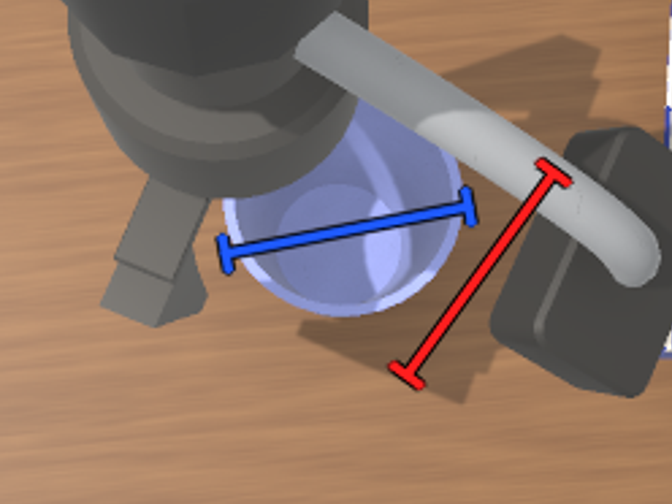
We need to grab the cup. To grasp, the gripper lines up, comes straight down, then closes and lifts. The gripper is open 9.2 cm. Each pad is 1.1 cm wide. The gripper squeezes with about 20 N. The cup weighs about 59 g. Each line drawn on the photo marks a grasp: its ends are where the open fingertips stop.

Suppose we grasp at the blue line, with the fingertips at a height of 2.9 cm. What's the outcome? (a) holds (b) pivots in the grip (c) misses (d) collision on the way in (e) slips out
a
